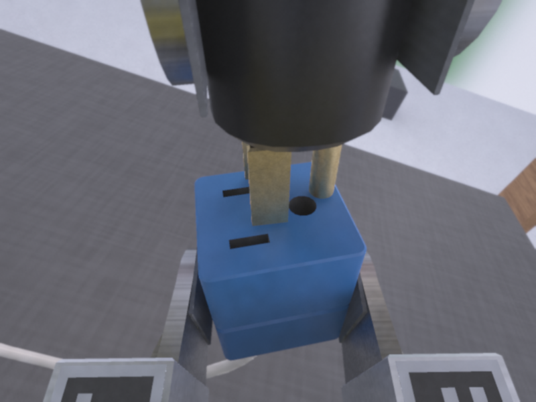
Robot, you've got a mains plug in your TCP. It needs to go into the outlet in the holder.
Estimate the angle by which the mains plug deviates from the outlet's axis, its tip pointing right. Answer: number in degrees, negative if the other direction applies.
-1
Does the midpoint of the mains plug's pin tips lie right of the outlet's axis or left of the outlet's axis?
Right
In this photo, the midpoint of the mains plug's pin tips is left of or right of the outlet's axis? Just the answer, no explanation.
Right
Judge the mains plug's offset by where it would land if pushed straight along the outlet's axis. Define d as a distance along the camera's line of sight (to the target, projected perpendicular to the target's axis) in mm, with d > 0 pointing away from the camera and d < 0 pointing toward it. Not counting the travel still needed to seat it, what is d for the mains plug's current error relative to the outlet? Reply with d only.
3.7
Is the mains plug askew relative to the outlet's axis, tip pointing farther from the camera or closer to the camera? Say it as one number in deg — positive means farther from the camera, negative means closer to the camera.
-1
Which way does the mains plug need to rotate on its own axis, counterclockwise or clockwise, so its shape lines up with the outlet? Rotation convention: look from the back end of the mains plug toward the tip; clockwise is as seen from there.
Counterclockwise
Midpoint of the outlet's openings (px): (271, 210)
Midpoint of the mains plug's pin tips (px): (291, 195)
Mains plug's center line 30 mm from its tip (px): (300, 23)
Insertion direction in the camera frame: [0.02, 0.70, 0.71]
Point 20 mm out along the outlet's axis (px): (269, 113)
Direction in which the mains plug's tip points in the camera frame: [0.01, 0.72, 0.70]
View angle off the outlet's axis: 44°
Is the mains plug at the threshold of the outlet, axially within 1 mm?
Yes
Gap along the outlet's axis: 0.3 mm
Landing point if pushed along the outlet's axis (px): (291, 196)
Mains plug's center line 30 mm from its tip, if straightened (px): (297, 24)
